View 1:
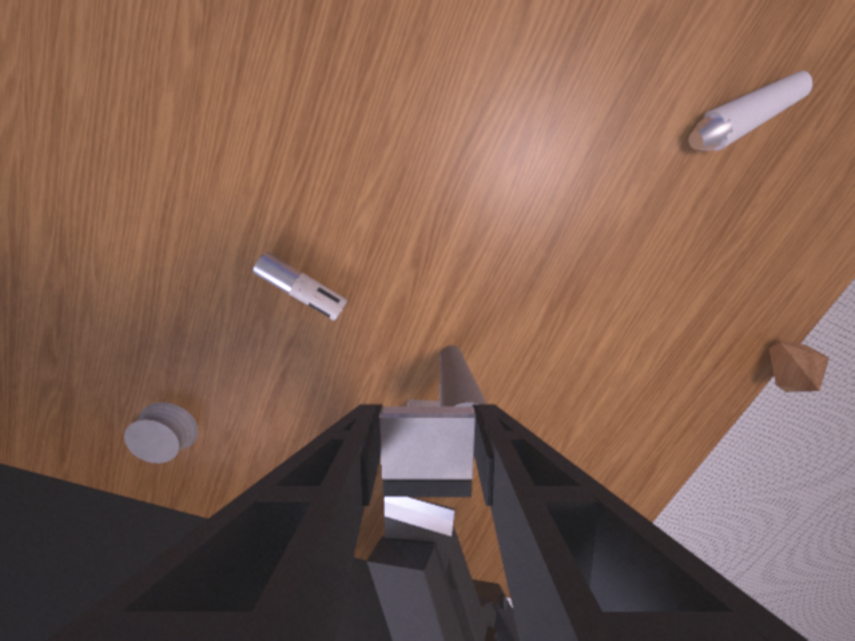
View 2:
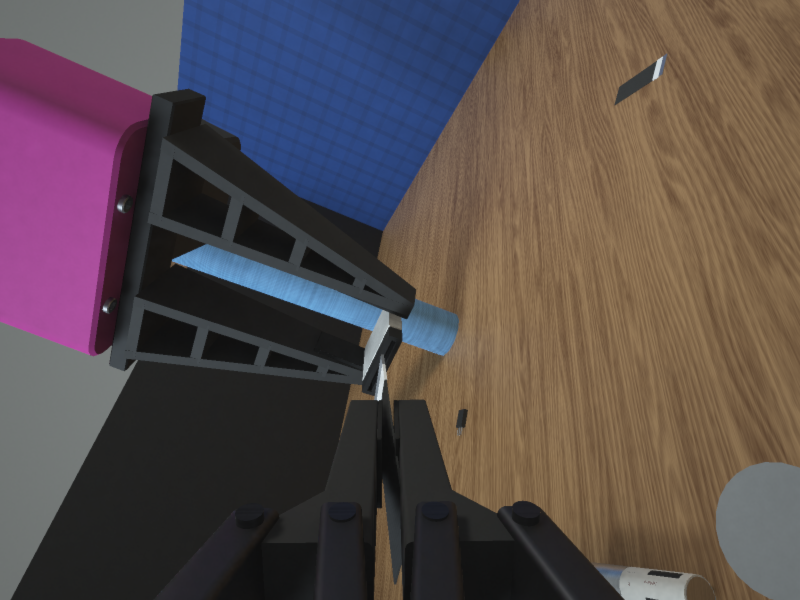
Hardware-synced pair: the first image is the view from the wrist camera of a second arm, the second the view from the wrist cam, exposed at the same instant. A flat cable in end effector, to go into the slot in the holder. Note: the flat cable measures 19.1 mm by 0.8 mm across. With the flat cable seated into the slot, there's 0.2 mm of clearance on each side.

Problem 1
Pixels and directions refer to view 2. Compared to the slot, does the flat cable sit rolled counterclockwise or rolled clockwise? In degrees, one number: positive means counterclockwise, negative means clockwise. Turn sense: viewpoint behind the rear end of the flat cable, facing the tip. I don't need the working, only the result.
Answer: +15

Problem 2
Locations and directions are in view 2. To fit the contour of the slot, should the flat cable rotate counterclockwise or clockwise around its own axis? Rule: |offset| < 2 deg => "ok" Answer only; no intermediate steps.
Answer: clockwise

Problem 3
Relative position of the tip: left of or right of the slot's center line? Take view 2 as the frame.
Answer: left

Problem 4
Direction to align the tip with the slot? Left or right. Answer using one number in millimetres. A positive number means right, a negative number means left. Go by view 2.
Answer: +1

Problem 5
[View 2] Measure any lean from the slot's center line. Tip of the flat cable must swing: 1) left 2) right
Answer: 2

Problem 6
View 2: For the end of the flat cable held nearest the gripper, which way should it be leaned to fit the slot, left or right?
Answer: left

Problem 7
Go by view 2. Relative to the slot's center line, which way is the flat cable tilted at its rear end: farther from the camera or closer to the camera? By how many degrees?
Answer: farther, 5 deg

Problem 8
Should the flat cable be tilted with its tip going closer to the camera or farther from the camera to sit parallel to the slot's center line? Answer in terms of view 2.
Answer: farther

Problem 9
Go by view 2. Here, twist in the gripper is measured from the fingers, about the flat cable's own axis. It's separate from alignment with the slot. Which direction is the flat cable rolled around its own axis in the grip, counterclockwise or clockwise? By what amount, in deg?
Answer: clockwise, 7 deg

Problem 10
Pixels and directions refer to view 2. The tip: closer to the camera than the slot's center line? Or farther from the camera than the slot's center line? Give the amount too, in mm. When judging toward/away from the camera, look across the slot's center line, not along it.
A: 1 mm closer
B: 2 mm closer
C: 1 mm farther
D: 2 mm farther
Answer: D

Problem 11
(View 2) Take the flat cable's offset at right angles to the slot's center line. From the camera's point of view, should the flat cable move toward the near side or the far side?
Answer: Toward the near side.

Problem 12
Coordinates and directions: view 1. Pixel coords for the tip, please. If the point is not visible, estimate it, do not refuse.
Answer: (418,499)

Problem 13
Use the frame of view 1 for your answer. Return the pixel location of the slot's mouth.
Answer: (427,490)

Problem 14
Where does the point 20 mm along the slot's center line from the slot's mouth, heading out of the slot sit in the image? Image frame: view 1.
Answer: (427,548)

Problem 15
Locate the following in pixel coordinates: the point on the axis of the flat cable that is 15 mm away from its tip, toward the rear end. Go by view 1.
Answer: (416,535)

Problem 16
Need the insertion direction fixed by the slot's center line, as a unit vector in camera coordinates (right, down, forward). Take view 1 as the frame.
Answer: [0.00, -0.95, -0.30]

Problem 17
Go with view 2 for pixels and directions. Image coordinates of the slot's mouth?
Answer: (381,367)

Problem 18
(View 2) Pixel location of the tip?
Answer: (378,378)

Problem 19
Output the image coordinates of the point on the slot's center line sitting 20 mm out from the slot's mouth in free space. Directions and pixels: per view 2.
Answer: (380,413)

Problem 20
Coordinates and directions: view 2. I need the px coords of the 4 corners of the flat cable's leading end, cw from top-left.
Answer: (380,354), (383,354), (376,401), (373,401)

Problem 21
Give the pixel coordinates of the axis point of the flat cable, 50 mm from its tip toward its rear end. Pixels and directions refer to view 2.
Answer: (399,544)

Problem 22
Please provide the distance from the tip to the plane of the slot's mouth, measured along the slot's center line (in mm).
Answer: 3 mm

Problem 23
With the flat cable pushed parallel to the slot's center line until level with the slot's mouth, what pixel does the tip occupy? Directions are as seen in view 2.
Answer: (378,372)

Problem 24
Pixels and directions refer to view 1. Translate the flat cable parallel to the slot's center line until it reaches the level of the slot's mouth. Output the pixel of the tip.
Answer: (418,490)

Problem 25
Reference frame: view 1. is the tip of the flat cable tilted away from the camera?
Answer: no
